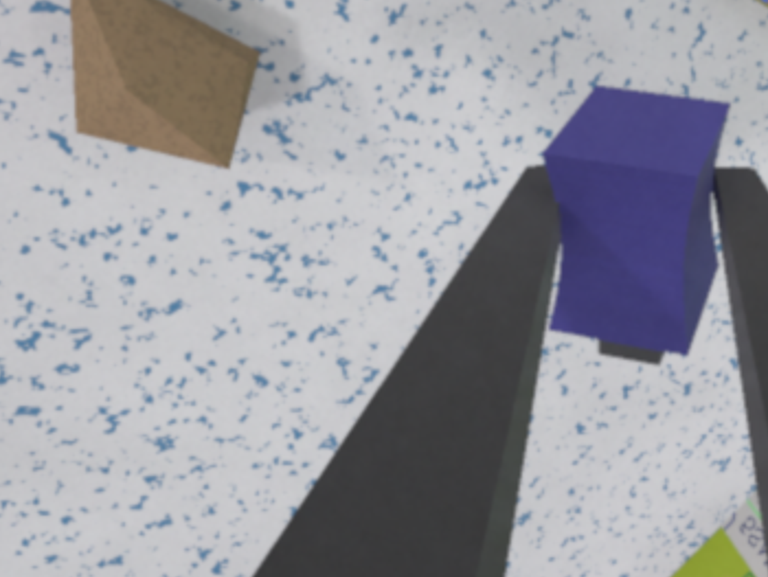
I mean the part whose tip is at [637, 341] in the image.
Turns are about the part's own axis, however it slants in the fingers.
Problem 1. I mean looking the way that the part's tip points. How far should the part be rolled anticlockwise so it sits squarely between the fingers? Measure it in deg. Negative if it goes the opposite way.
15

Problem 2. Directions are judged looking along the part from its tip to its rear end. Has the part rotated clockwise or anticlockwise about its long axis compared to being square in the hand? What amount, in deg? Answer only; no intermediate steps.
Anticlockwise, 15°
